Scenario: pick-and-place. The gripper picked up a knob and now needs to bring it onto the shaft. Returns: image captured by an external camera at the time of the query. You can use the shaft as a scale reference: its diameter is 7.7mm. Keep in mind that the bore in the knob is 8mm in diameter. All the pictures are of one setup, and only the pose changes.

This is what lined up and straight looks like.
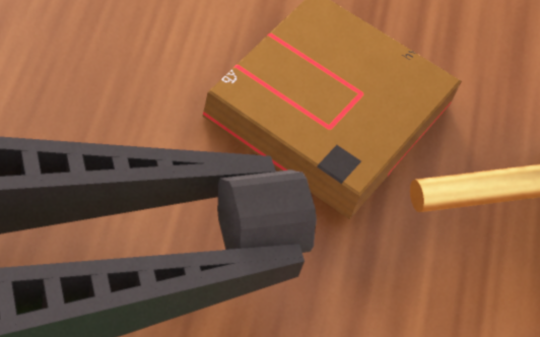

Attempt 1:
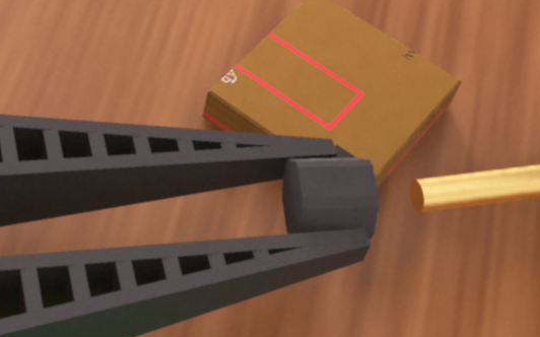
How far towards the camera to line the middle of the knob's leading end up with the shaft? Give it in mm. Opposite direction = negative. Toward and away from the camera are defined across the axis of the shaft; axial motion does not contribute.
+0.7

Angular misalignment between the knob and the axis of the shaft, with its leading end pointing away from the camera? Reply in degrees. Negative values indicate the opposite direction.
-4

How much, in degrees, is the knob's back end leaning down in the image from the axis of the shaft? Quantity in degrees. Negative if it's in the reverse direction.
-6
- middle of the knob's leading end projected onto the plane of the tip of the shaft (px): (414, 191)
